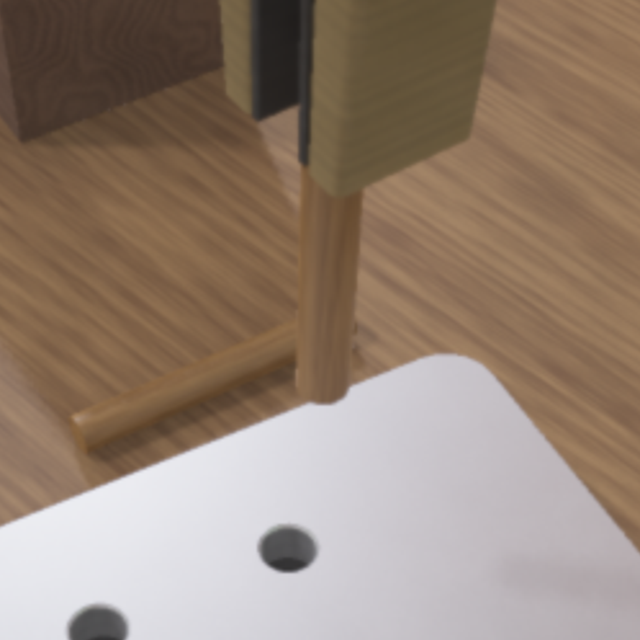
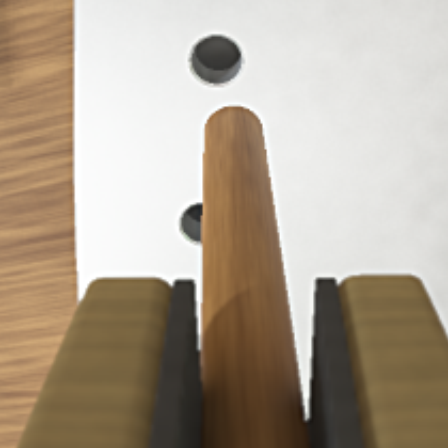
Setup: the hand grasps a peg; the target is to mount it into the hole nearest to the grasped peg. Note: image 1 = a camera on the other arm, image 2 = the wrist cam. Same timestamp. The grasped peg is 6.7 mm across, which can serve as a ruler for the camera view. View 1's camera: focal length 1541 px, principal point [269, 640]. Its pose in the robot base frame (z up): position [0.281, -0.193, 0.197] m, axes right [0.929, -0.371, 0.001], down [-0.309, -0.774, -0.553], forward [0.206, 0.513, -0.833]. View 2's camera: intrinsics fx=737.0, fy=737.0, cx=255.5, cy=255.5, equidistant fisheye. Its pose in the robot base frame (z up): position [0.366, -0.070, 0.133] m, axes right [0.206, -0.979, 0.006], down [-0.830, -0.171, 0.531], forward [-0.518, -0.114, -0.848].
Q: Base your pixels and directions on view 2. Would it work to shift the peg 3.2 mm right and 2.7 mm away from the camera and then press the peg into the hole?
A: Not yet. That move goes the wrong way. Swing the peg's back end 3.0° left, pivoting on its leading end. Shift the peg 3.2 mm left and 2.7 mm away from the camera. Then push it straight in.
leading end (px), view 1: [323, 384]
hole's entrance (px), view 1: [288, 548]
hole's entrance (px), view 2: [216, 61]
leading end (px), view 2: [233, 132]
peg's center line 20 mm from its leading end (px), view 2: [239, 227]
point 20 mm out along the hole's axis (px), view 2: [209, 105]
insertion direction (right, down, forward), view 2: [-0.01, -0.53, 0.85]
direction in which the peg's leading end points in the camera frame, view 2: [-0.05, -0.56, 0.83]
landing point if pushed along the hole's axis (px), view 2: [238, 46]
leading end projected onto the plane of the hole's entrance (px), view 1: [315, 557]

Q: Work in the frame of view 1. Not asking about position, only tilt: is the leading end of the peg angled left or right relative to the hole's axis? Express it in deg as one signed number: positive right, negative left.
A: -0.1

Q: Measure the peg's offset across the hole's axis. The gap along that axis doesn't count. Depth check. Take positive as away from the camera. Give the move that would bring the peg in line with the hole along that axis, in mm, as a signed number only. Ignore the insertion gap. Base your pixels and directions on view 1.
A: +1.5

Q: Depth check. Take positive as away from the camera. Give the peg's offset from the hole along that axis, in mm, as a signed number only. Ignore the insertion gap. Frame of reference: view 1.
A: -1.5
